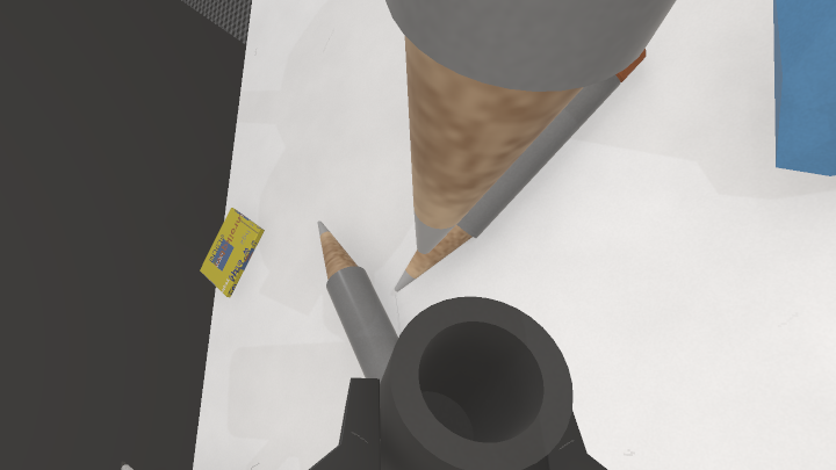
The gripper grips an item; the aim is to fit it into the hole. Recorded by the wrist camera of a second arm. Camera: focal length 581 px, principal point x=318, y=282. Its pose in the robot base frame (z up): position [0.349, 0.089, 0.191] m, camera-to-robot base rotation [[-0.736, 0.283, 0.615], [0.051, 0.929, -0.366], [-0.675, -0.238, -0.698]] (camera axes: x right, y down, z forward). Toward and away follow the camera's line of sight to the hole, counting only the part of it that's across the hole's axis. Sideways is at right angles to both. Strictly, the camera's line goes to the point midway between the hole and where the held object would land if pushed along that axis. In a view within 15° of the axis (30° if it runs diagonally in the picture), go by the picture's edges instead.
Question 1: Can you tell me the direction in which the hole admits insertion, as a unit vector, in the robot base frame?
[0.69, 0.08, -0.72]
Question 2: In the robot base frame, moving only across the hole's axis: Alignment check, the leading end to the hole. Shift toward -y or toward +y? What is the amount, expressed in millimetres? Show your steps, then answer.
Move to the right ≈ 15.9 mm, along [-0.61, 0.60, -0.52]
Move away from the viewer ≈ 0.4 mm, along [-0.39, -0.80, -0.46]
y: 15.9 × 0.6 + 0.4 × -0.8 = 9.2 mm
Answer: 9.2 mm +y
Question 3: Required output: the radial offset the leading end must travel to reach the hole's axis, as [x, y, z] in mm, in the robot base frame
[-9.9, 9.2, -8.4]
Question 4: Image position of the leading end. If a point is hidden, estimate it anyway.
x=424, y=247
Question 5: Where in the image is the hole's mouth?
x=480, y=379
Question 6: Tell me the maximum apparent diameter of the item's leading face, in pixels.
15
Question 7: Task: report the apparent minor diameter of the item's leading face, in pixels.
13
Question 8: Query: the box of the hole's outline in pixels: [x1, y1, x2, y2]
[418, 321, 543, 442]
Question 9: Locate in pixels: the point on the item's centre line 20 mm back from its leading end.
x=462, y=141
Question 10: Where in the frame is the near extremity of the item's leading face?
x=420, y=252
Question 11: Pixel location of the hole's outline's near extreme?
x=451, y=431
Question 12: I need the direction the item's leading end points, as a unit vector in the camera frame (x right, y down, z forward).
[-0.01, 0.44, 0.90]
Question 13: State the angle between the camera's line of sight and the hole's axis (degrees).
23
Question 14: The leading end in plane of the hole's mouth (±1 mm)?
no
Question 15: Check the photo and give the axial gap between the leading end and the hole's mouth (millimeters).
27.7
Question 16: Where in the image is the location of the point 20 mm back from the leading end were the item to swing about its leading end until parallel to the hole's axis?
x=462, y=141
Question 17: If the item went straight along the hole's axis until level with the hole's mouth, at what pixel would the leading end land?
x=394, y=329
